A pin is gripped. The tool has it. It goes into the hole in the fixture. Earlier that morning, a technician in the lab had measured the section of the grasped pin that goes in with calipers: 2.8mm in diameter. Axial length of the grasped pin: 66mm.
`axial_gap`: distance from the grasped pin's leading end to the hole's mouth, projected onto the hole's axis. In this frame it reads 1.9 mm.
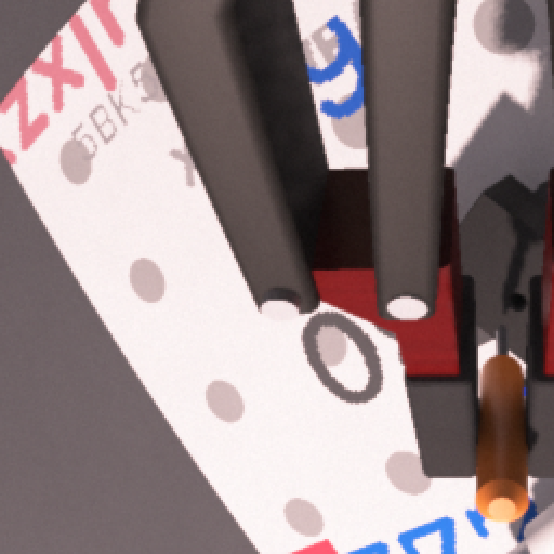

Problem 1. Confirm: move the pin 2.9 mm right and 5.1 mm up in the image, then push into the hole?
No. Tilt the pin's tail end 17.3° left and 3.1° up in the image, pivoting on its tip. Then make that move, and push it straight in.

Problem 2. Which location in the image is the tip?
(502, 325)

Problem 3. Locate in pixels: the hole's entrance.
(517, 301)

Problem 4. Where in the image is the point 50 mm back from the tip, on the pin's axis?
(502, 450)

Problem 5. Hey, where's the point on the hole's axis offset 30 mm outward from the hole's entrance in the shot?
(471, 353)

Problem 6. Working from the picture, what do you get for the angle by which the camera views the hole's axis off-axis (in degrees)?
25.2°

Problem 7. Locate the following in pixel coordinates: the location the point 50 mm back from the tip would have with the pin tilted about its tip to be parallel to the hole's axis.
(412, 429)

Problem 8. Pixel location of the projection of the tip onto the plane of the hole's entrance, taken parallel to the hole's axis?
(504, 322)

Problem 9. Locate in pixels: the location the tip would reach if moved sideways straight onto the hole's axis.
(515, 304)

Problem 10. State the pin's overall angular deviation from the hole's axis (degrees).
17.6°
